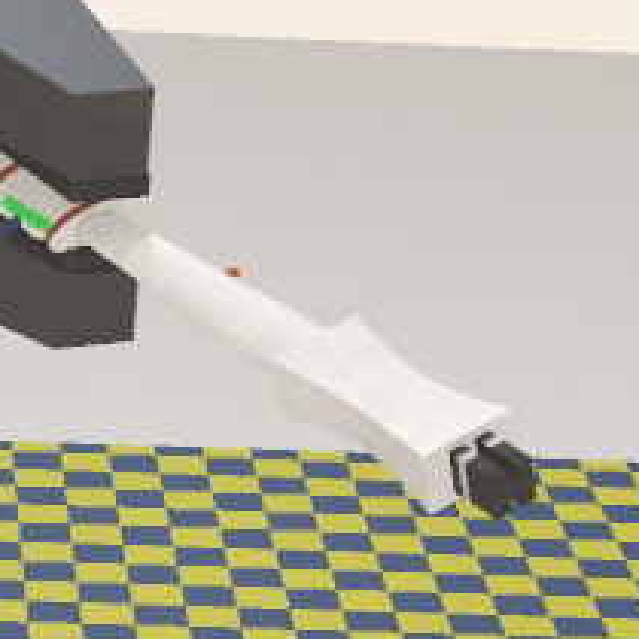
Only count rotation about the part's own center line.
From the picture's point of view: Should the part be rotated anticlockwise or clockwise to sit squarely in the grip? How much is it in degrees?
Clockwise, 18.2 degrees

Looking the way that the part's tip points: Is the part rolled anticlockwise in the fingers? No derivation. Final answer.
No

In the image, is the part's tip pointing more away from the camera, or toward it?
Toward
